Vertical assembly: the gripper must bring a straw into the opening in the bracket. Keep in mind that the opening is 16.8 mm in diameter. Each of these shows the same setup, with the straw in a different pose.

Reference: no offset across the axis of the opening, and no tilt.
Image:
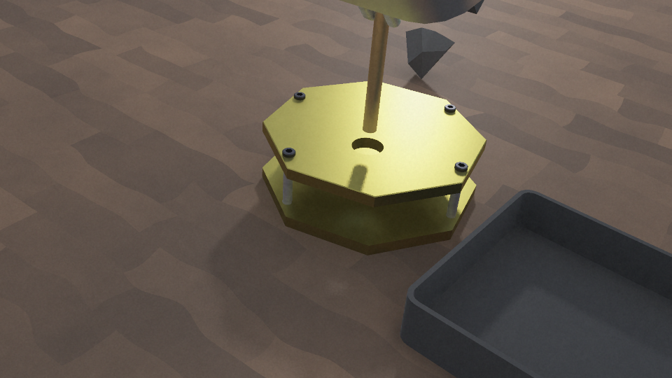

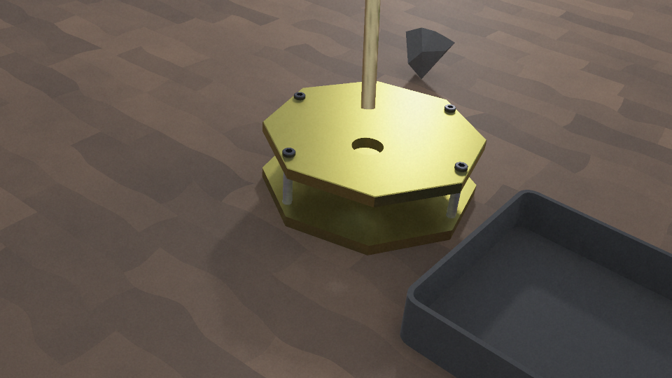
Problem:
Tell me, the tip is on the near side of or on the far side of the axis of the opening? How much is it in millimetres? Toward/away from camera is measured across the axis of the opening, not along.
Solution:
0 mm
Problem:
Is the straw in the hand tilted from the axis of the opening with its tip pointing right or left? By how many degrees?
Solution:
Right, 4°
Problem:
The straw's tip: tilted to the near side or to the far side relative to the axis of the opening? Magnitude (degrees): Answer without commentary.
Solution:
Near side, 16°
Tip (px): (367, 107)
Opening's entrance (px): (367, 146)
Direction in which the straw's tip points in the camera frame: [-0.03, 0.94, 0.33]
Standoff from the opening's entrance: 23 mm

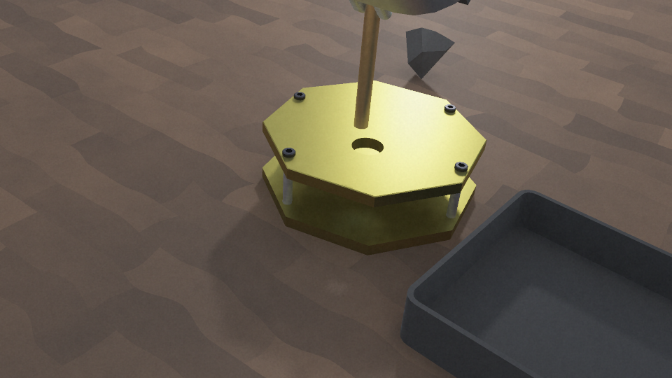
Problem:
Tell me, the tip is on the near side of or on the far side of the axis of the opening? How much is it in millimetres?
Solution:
Near side, 7 mm
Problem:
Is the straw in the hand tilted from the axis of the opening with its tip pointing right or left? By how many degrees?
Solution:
0°
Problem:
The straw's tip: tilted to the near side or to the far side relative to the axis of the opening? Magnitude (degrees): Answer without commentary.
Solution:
0°
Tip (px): (360, 125)
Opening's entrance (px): (367, 146)
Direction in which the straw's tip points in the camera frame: [-0.07, 0.81, 0.58]
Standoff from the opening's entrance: 16 mm

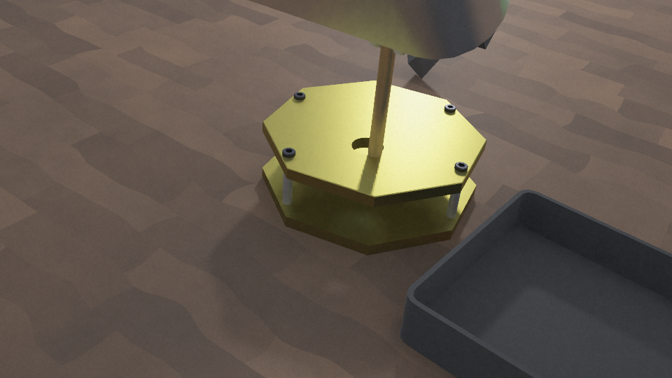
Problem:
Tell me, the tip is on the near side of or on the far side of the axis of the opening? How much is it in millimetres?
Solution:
Near side, 7 mm
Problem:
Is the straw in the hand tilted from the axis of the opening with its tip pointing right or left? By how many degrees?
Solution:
0°
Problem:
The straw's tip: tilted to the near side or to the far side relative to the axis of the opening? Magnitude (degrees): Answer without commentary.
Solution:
Far side, 1°
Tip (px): (374, 153)
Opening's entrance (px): (367, 146)
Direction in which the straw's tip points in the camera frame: [-0.07, 0.80, 0.60]
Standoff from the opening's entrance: 0 mm

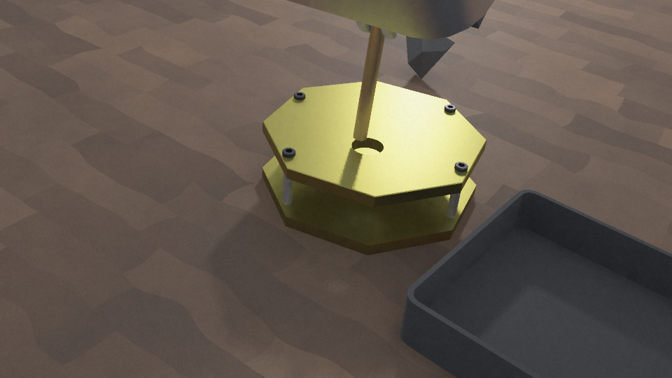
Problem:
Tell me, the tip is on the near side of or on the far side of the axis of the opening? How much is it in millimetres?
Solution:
Far side, 2 mm
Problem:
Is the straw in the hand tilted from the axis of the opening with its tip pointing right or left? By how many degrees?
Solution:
Left, 3°
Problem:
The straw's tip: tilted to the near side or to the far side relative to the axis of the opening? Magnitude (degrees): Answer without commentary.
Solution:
Far side, 1°
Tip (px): (359, 137)
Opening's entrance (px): (367, 146)
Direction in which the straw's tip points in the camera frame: [-0.12, 0.79, 0.60]
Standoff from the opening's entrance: 3 mm

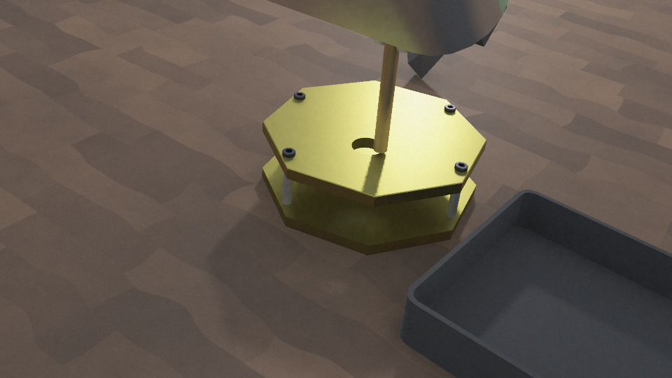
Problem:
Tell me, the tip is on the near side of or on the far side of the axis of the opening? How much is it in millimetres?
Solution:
Near side, 4 mm
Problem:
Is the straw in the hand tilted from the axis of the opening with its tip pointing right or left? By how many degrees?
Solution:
Right, 1°
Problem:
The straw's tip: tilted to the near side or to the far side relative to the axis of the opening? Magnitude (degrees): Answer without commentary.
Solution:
Far side, 4°
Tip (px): (380, 149)
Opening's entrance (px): (367, 146)
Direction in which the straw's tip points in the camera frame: [-0.05, 0.77, 0.63]
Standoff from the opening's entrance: 1 mm

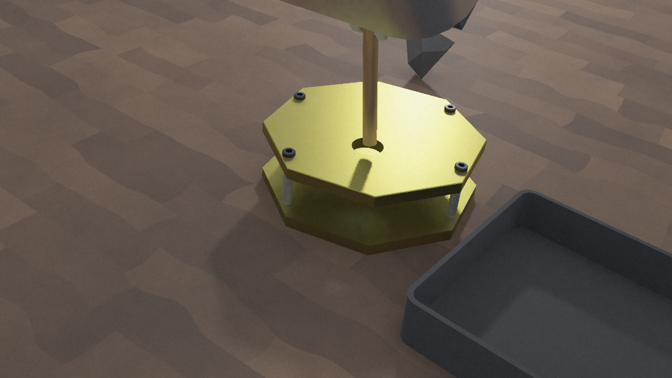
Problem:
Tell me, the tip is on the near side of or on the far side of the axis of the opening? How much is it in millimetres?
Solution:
Near side, 5 mm
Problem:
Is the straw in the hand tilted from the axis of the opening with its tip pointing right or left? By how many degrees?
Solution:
Right, 5°
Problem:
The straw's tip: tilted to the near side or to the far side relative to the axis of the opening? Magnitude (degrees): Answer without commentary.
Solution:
Near side, 1°
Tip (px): (369, 142)
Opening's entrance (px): (367, 146)
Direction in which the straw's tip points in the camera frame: [0.02, 0.83, 0.56]
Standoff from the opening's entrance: 5 mm

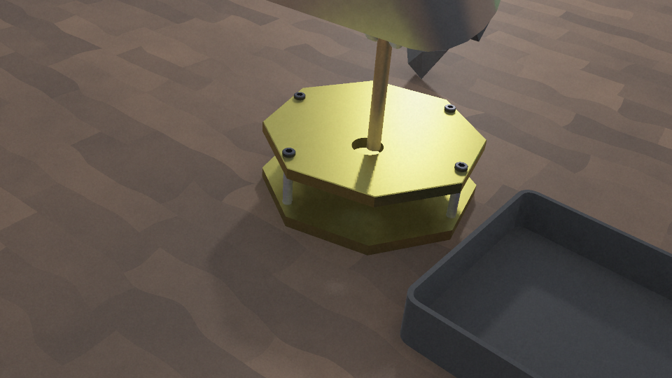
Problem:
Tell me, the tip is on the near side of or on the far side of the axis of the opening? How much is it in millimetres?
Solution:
Near side, 1 mm
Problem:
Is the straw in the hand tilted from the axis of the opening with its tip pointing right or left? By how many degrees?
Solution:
0°
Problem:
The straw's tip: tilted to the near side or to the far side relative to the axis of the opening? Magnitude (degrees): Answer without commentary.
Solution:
0°
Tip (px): (373, 147)
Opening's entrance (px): (367, 146)
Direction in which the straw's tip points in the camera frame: [-0.06, 0.81, 0.58]
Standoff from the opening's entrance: 0 mm
